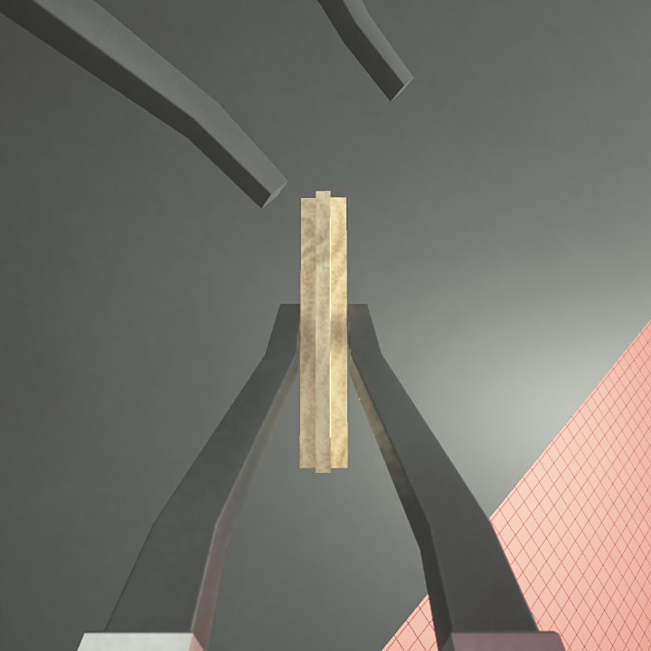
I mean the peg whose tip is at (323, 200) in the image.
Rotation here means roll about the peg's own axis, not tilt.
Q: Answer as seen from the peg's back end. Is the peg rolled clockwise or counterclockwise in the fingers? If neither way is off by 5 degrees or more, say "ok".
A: ok
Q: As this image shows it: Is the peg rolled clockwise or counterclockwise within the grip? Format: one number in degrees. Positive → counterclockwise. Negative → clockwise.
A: 2
